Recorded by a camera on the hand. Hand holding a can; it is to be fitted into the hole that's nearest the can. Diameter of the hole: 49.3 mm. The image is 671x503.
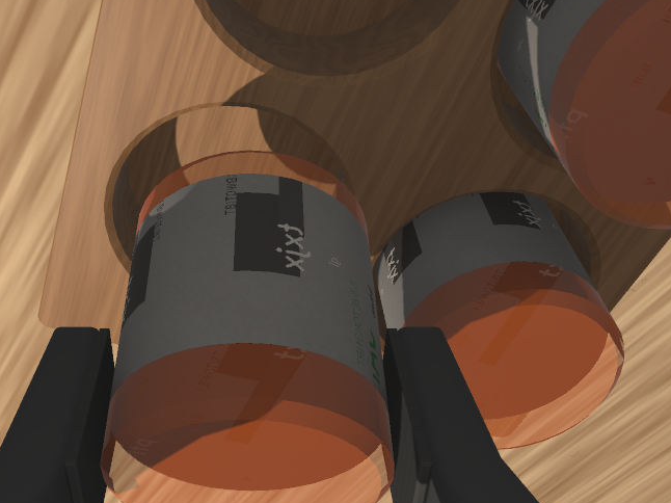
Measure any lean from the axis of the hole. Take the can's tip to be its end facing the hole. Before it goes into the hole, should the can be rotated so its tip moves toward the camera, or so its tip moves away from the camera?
It should be rotated so its tip moves away from the camera.
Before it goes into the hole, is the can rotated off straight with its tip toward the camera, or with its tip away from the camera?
It's rotated with its tip toward the camera.
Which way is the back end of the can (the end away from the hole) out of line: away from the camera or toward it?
Away from the camera
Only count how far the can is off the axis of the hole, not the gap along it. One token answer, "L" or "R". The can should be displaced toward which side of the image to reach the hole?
L
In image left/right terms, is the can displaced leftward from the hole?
No
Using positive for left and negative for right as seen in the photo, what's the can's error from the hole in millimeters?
-4.3 mm
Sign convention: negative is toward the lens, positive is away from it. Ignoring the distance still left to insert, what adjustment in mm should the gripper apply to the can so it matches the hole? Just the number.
6.4
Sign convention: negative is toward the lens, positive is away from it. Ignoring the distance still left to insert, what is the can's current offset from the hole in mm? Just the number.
-6.4
